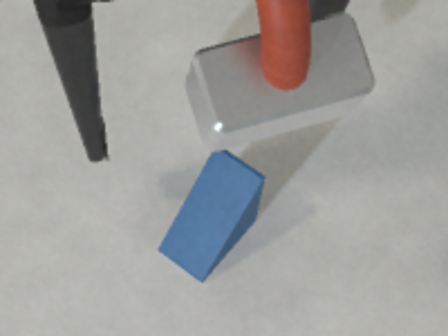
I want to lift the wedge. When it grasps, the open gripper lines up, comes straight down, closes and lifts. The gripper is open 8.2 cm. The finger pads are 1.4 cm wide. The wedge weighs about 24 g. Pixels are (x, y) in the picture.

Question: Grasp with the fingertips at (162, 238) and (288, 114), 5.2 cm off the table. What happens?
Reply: The fingers miss it, and close on air.
